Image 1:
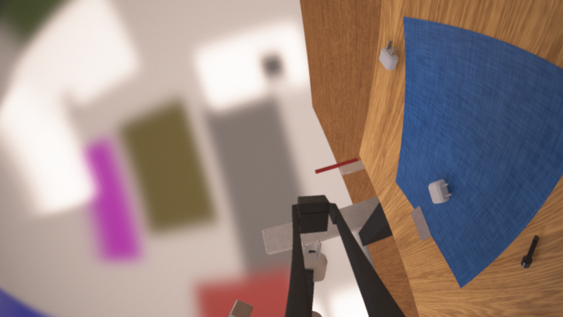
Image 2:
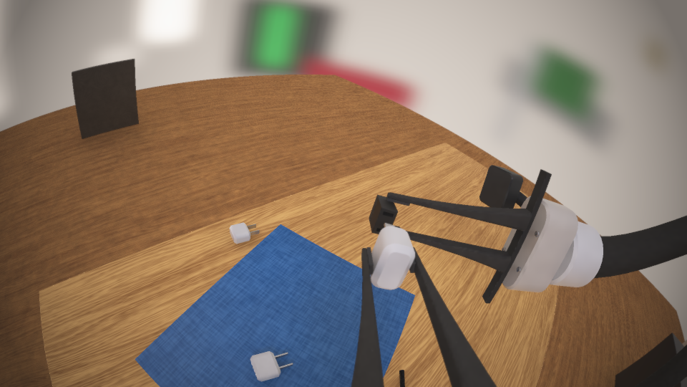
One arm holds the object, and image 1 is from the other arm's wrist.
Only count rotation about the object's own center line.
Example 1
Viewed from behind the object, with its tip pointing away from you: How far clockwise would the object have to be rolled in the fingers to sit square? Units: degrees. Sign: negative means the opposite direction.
-17
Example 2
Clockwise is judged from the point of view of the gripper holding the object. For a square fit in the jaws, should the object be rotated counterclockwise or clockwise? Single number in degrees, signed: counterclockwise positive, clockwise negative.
17
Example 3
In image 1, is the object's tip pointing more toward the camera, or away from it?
toward
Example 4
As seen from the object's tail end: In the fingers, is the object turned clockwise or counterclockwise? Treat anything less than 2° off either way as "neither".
clockwise
